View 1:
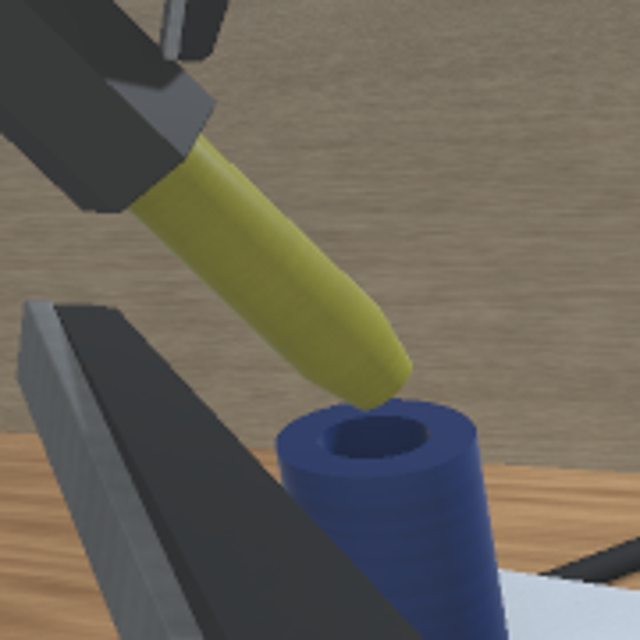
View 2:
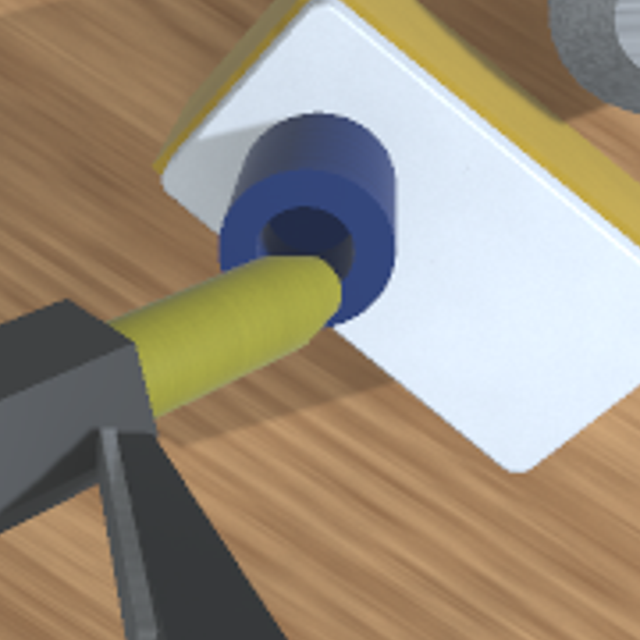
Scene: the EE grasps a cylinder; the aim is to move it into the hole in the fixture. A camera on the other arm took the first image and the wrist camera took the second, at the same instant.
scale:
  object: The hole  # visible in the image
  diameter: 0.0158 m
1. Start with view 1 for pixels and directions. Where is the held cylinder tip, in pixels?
(383, 384)

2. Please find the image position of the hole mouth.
(374, 436)

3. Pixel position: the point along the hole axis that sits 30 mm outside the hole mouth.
(343, 249)

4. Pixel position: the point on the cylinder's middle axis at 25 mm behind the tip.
(264, 269)

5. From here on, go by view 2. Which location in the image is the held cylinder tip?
(314, 287)

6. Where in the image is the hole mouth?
(305, 251)

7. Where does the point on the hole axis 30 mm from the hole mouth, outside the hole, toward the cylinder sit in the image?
(291, 327)

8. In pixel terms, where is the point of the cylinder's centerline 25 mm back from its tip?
(209, 334)

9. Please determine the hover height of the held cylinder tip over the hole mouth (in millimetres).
9

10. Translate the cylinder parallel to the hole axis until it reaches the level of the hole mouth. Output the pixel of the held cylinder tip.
(317, 266)

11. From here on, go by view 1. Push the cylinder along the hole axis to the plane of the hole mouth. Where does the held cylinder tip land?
(392, 440)

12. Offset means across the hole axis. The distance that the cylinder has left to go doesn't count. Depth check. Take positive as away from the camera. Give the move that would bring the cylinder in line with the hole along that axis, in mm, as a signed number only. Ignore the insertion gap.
+2

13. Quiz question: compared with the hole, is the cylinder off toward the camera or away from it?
Toward it

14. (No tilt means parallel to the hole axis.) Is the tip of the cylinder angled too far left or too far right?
Too far right

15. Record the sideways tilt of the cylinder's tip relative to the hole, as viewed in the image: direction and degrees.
Right, 33.3°

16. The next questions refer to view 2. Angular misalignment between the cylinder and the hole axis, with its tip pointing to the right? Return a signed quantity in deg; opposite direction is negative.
33.8

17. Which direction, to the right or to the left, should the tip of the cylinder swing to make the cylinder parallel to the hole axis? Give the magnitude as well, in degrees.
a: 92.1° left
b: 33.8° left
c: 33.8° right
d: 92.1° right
b
